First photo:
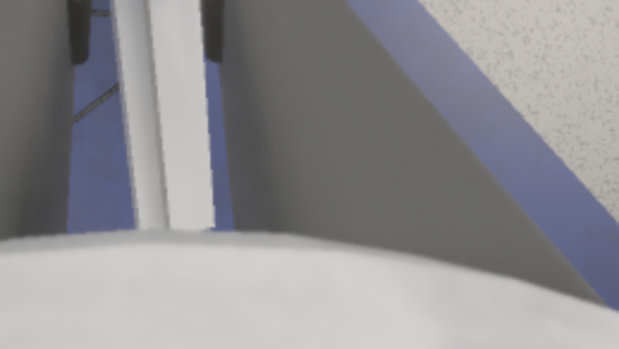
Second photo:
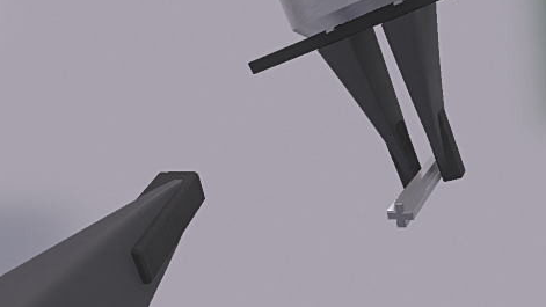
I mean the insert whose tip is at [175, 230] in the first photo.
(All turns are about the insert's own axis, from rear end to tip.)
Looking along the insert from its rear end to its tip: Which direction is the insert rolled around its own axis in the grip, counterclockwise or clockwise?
Counterclockwise
